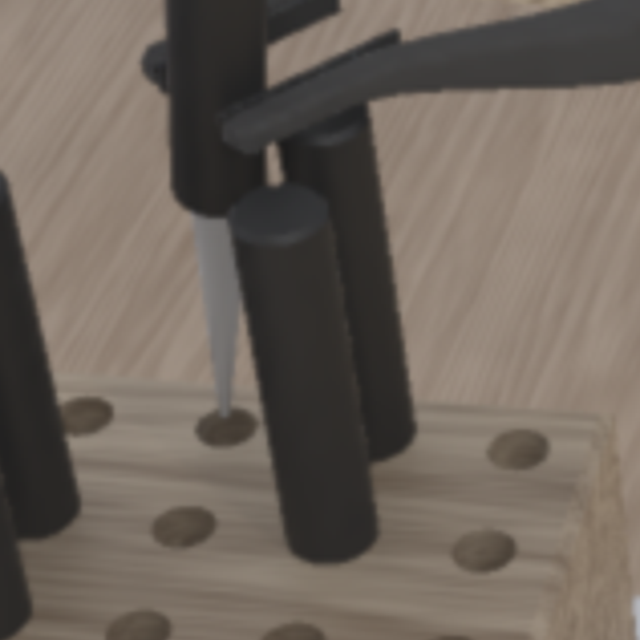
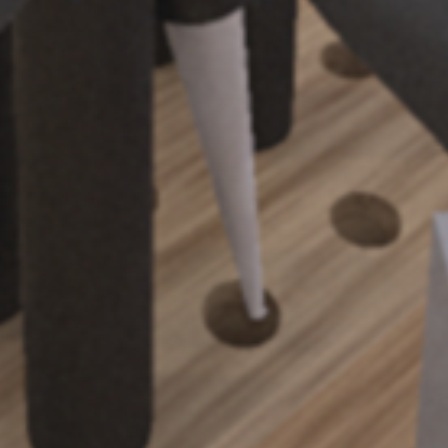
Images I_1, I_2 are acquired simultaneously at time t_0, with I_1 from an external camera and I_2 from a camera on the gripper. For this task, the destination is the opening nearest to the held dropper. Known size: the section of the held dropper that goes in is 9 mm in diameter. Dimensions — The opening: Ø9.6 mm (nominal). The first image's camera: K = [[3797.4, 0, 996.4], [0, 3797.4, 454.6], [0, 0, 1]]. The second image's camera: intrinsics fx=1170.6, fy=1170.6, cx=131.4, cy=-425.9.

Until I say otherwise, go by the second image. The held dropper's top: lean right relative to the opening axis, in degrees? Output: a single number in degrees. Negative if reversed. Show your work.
Tip at (256, 311)
30 mm back along its center line: (220, 110)
If it were straight, that would be at (263, 100)
The difference has a component of 42.7 px left
At about 8.92 px/mm, that's 42.7 / 8.92 = 4.8 mm
Its top leans asin(4.8 / 30) = 9° that way, so its tip points right
Answer: -9

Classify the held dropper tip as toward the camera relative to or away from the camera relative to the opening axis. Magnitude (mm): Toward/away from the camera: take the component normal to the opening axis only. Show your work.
The second image: tip at (256, 311), opening at (241, 313)
The first image: tip at (224, 412), opening at (226, 427)
Let g be the gap along the axis, d the offset away from the second image's camera, and s the offset to the right in the second image
s ≈ 1.8 mm
In the second image it looks 0.3 mm out along the axis: 0.68 g + 0.74 d - 0.01 s = 0.3
In the first image it looks 2.3 mm out along the axis: 0.77 g - 0.23 d + 0.59 s = 2.3
Solving: g = 1.4 mm, d = -0.8 mm
Answer: toward, 0.8 mm

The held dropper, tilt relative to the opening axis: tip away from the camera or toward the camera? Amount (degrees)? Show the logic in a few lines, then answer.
If it were straight, the held dropper would be seen about 43° from end-on
It's seen about 40° from end-on
Its top leans 43 - 40 = 3° toward the camera, so its tip points away from the camera
Answer: away, 3°
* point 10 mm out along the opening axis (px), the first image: (217, 377)
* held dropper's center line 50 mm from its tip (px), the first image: (219, 172)
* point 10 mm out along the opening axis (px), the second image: (243, 246)
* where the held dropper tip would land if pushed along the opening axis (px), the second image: (256, 320)
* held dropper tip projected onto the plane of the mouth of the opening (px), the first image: (225, 419)

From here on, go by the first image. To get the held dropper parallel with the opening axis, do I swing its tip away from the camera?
no

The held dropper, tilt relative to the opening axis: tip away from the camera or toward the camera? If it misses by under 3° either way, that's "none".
away
